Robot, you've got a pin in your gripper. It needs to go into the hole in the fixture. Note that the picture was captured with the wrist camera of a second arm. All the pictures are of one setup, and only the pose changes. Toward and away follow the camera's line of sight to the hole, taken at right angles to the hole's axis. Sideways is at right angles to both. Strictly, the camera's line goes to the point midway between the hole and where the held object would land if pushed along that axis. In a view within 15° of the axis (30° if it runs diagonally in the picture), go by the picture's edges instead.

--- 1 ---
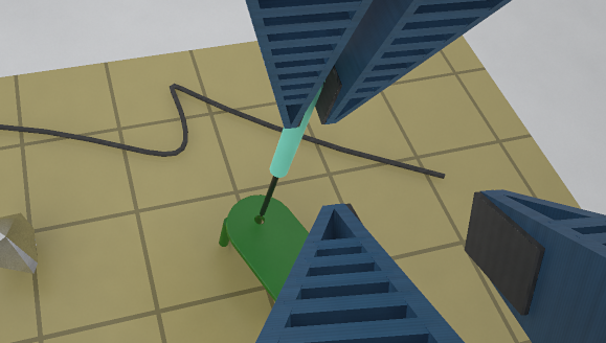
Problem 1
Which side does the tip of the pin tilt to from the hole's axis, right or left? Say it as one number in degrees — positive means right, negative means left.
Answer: 0
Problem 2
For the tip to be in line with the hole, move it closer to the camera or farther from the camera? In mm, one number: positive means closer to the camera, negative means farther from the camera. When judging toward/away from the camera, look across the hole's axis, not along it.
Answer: 0.0
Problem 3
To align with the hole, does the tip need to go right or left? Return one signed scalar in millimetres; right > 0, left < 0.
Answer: 0.0
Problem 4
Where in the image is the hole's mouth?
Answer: (259,219)
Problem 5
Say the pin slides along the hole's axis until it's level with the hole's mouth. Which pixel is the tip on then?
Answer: (259,219)
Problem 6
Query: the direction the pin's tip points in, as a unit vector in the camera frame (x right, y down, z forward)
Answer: [-0.05, 0.47, 0.88]
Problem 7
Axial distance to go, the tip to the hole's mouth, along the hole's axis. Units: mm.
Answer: 2.7 mm

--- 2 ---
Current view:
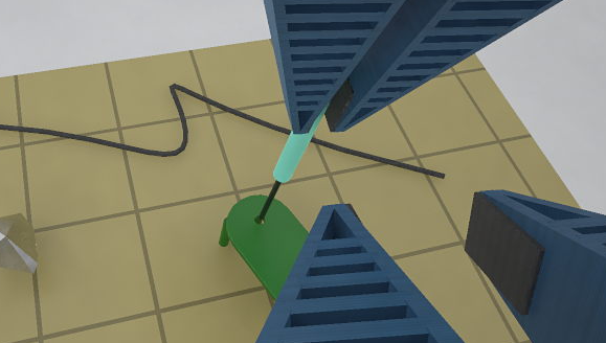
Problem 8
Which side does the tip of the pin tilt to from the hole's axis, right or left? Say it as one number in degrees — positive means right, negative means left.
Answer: -2
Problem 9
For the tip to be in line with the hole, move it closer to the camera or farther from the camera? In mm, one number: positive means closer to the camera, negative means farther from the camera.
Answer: -1.3
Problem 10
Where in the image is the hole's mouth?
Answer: (259,219)
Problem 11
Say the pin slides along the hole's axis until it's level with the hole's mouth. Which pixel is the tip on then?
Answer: (259,221)
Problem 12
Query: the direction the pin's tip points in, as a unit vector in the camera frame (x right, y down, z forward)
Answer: [-0.10, 0.47, 0.88]
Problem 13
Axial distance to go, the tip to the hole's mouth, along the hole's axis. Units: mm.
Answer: 1.4 mm

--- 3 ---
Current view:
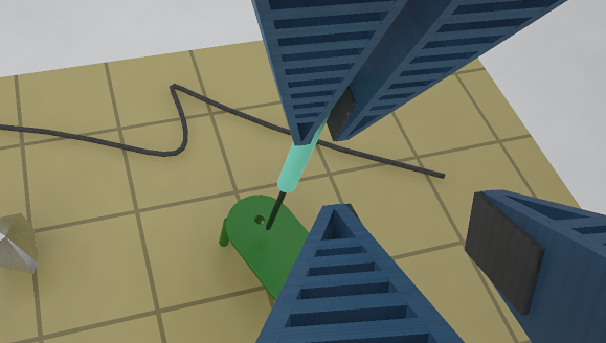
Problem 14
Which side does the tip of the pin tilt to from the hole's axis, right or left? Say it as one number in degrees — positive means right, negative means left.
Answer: 0
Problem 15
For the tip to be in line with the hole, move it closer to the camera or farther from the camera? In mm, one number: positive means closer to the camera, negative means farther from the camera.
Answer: -6.4
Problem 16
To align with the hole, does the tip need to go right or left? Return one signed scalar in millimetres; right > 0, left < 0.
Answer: -4.8
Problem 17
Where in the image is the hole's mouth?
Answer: (259,219)
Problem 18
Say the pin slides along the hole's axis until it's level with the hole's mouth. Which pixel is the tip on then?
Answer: (265,234)
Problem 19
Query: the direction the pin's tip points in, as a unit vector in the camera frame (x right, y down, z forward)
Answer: [-0.05, 0.47, 0.88]
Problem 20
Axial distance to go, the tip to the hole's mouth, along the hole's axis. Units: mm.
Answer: 4.8 mm

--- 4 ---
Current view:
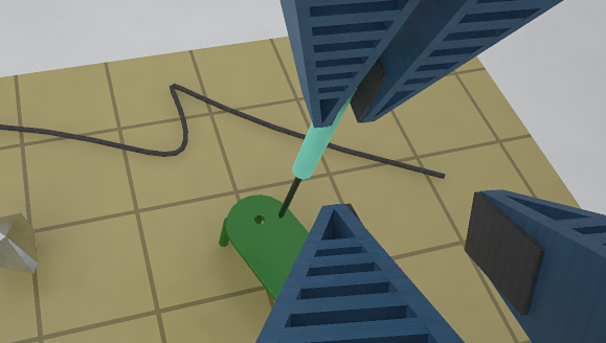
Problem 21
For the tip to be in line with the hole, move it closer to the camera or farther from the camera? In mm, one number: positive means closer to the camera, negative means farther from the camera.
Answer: -7.0
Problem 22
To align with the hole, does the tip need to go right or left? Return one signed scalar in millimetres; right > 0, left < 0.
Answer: -7.7
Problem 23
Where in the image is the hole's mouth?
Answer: (259,219)
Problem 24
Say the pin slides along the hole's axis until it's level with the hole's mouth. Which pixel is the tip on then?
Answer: (270,238)
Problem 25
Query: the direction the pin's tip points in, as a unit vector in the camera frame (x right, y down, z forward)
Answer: [-0.04, 0.44, 0.90]
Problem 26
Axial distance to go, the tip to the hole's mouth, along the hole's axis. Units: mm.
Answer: 20.9 mm

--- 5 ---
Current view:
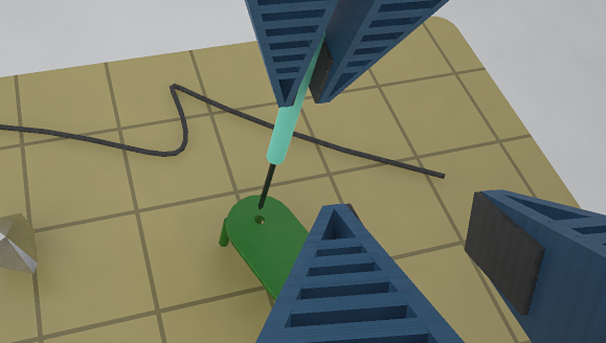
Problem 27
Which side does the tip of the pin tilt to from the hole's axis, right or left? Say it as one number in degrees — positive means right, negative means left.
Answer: 2
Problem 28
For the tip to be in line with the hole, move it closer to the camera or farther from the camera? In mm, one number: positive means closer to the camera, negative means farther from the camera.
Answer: 3.0
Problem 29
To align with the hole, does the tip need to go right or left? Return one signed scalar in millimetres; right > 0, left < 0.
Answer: 1.7
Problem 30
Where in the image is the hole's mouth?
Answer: (259,219)
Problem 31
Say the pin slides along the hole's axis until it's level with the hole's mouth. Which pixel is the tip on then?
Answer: (258,212)
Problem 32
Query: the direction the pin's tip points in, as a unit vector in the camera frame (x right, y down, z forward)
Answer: [-0.04, 0.52, 0.85]
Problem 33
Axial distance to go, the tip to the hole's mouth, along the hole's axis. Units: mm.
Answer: 3.0 mm

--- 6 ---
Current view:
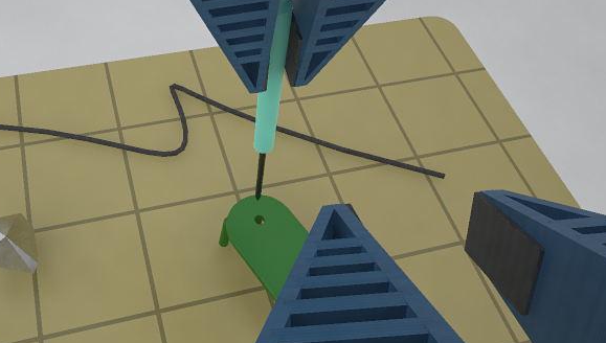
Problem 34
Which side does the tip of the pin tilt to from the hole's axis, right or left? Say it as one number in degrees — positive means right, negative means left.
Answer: 6
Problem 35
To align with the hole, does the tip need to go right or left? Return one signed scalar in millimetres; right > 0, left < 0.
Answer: 3.9
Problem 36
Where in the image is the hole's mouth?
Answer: (259,219)
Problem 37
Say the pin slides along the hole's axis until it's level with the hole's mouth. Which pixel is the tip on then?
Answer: (251,216)
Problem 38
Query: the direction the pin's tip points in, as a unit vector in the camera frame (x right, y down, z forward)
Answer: [0.06, 0.49, 0.87]
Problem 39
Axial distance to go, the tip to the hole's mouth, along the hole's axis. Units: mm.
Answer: 16.0 mm

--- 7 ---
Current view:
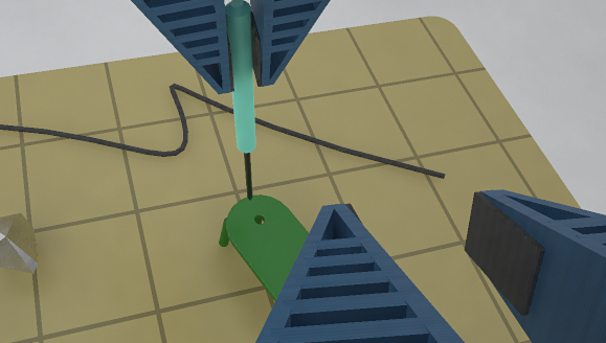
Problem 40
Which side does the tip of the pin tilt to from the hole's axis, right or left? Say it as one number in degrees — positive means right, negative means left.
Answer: 10
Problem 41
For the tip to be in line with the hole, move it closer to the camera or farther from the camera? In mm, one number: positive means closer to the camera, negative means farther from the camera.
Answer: 1.3
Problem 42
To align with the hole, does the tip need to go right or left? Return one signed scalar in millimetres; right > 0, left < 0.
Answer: 6.9
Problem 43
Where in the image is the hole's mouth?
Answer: (259,219)
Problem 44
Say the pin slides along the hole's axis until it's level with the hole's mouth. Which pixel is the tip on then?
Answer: (246,212)
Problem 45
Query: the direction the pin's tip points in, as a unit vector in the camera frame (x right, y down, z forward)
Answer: [0.13, 0.50, 0.86]
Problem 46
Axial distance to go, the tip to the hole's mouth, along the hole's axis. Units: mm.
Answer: 11.7 mm
